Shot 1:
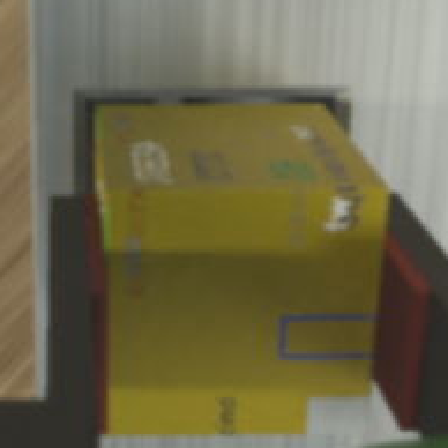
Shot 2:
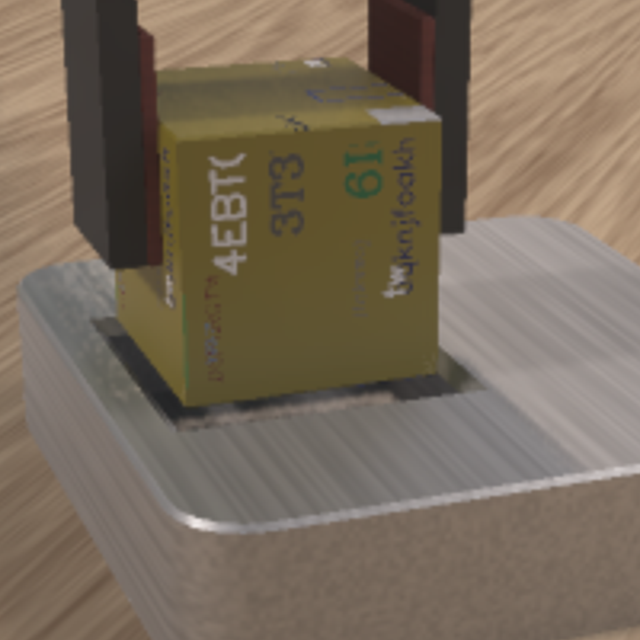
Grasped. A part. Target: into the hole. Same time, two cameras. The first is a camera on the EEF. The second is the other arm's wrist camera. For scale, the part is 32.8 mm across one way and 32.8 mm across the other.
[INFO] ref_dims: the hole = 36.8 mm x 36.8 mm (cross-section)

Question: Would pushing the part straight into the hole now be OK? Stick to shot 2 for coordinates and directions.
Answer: Yes. It's lined up and straight, so slide it straight in.
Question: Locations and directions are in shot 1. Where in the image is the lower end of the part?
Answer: [205, 208]
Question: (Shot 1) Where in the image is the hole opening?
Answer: [209, 217]
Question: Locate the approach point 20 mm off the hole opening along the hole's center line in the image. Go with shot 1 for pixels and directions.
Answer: [229, 278]
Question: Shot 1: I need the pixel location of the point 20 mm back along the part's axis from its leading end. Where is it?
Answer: [225, 267]
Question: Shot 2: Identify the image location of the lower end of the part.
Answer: [272, 348]
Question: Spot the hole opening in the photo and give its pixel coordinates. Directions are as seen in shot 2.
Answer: [281, 353]
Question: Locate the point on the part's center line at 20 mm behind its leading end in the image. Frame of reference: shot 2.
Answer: [270, 199]
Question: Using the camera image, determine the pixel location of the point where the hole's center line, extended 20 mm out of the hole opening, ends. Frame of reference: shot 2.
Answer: [279, 204]
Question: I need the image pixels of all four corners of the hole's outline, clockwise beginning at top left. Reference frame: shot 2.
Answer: [106, 322], [364, 292], [467, 385], [183, 424]
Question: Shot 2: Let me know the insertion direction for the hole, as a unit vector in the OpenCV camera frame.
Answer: [-0.03, 0.90, 0.43]
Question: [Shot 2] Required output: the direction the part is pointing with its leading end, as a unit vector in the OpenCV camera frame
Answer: [-0.03, 0.90, 0.43]
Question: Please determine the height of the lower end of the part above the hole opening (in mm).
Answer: 0
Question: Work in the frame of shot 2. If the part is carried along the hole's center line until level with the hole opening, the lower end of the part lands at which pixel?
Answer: [272, 349]
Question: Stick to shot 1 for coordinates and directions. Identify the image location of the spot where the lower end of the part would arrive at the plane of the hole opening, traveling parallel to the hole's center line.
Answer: [204, 207]
